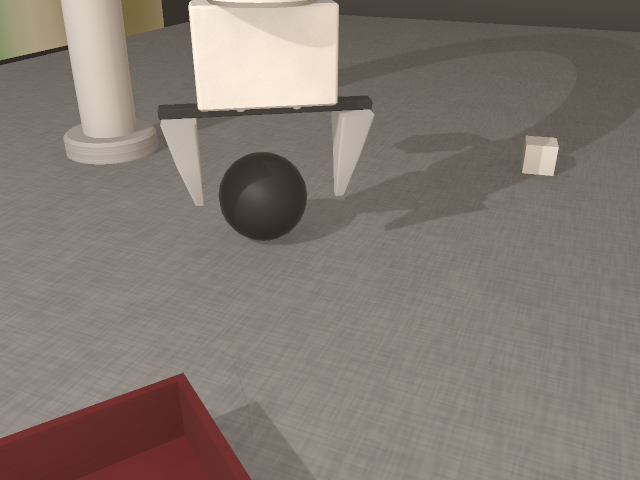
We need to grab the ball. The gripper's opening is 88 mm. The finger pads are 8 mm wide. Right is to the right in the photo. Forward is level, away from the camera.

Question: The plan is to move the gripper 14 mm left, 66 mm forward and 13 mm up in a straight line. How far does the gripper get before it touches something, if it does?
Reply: All the way
